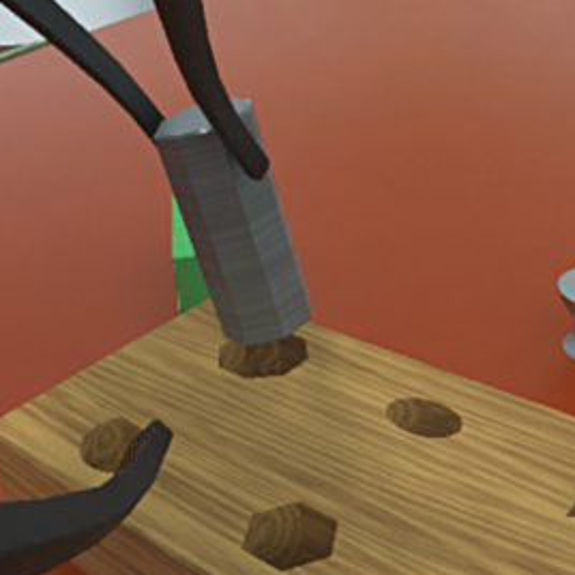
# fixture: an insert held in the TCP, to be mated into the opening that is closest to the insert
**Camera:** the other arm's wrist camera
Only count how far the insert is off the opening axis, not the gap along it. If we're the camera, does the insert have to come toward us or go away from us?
toward us

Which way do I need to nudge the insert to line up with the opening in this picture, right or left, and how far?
Left, 2 mm

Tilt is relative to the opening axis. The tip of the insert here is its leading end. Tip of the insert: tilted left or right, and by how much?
Right by 12°

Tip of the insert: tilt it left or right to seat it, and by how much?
Left by 12°

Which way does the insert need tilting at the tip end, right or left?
Left
